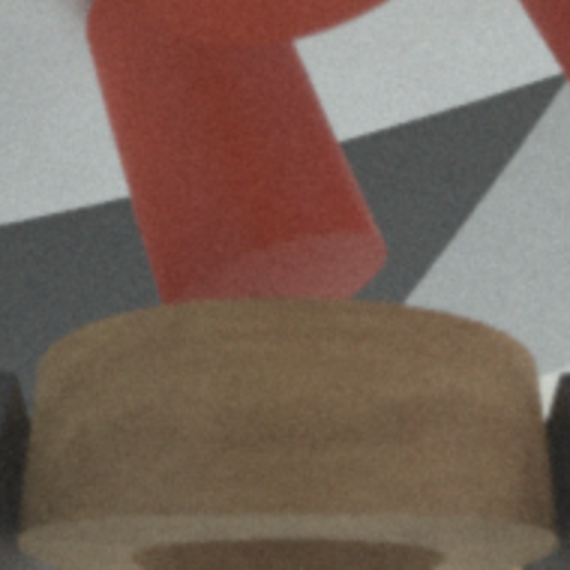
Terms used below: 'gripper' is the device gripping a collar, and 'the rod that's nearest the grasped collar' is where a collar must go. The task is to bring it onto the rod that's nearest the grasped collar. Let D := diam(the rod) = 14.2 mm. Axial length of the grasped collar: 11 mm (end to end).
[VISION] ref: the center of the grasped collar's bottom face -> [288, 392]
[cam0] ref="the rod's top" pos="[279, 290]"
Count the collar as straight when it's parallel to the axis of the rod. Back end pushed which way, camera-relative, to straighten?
Away from the camera.
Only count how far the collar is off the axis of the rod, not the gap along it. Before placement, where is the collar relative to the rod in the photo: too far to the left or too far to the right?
It's too far to the left.
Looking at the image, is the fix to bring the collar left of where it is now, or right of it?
The fix is to bring it right.
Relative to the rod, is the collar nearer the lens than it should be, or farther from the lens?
Farther
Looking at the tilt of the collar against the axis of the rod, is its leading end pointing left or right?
Right
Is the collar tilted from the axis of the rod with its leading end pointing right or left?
Right
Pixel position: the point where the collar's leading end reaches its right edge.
[536, 371]
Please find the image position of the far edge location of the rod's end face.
[291, 325]
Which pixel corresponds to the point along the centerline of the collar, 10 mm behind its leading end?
[288, 546]
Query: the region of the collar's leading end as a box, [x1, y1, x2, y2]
[39, 295, 535, 455]
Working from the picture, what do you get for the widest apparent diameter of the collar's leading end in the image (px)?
496
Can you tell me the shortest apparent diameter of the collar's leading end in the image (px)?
160
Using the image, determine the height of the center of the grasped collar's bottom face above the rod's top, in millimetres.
5.9
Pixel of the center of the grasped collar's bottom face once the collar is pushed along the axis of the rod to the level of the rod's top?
[257, 311]
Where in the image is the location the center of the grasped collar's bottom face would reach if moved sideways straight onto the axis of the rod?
[311, 373]
